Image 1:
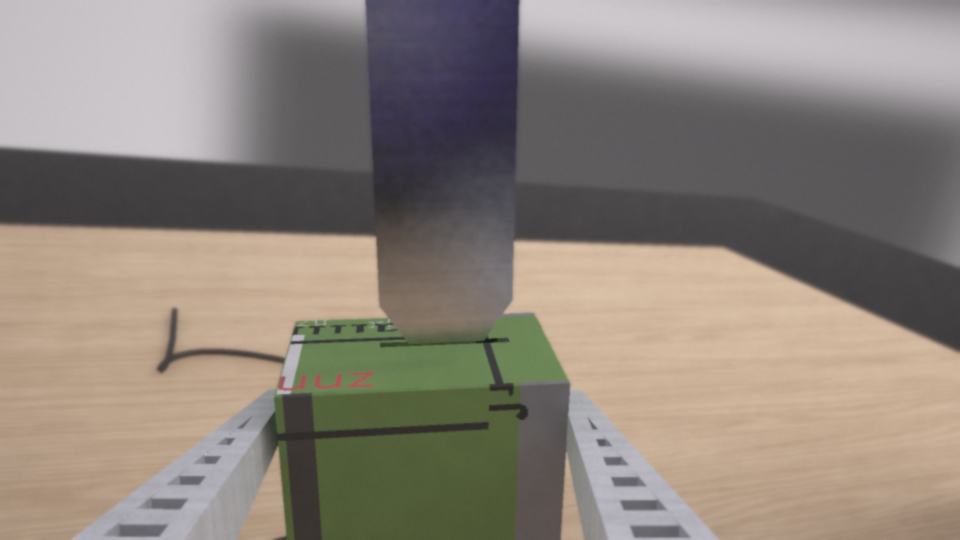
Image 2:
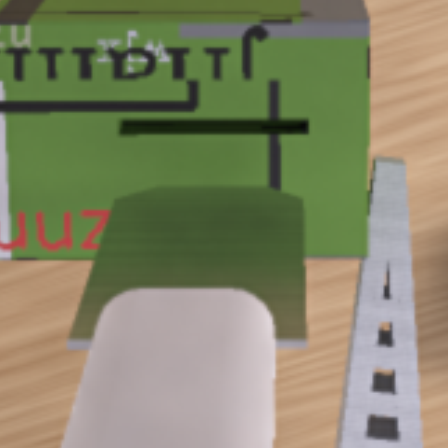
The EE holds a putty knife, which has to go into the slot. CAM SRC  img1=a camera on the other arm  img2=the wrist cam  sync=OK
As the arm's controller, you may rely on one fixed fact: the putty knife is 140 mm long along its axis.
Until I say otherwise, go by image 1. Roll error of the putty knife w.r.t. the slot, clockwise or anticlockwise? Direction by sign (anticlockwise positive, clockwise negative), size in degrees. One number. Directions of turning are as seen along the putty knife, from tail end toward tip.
0
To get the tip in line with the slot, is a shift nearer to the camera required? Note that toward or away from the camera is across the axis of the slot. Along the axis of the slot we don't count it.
No
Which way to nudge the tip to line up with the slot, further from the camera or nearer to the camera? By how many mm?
7.4 mm further
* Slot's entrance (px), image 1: [445, 342]
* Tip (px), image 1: [446, 341]
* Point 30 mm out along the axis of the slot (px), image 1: [444, 193]
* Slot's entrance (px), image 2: [213, 126]
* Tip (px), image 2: [211, 187]
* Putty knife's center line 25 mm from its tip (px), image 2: [203, 238]
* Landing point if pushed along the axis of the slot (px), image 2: [212, 181]
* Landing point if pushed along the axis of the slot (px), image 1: [446, 359]
